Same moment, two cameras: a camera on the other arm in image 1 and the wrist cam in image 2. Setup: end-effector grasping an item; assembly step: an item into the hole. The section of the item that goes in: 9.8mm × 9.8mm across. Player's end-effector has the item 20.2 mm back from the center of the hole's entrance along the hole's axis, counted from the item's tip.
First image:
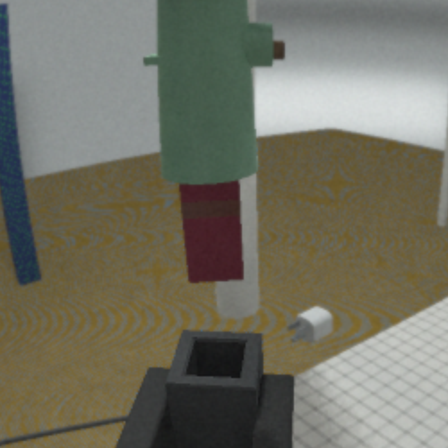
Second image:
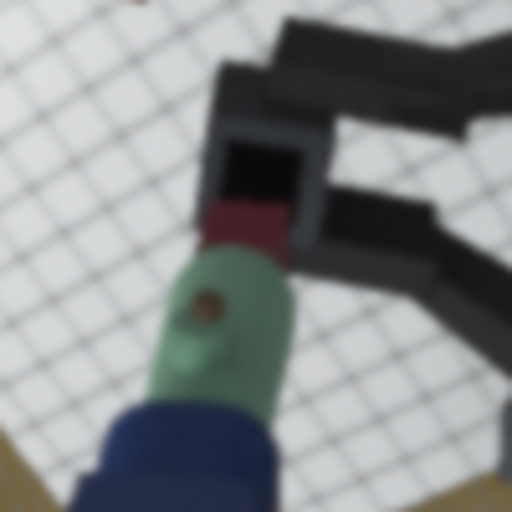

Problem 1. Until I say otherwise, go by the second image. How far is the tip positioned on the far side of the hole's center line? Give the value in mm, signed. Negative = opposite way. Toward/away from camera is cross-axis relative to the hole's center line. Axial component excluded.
-1

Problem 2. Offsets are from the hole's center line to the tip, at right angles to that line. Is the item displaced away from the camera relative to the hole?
No

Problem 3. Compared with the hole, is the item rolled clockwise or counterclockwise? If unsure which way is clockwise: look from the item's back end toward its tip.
Counterclockwise

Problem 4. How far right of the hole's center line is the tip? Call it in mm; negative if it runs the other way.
-1

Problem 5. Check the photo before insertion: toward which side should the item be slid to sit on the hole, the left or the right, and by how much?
The right, 1 mm

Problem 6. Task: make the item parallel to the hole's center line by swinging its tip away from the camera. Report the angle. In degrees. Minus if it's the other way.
1
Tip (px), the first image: (216, 269)
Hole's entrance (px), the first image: (216, 356)
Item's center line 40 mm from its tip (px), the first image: (203, 47)
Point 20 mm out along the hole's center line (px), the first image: (209, 273)
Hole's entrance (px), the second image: (263, 183)
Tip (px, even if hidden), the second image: (249, 237)
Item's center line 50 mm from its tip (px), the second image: (195, 471)
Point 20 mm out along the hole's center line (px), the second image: (255, 246)
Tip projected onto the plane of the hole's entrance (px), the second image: (257, 174)
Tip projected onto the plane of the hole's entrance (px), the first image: (222, 353)

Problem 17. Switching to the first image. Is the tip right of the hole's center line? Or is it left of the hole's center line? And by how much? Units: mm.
Right, 1 mm

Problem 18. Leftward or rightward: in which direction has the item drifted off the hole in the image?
Rightward
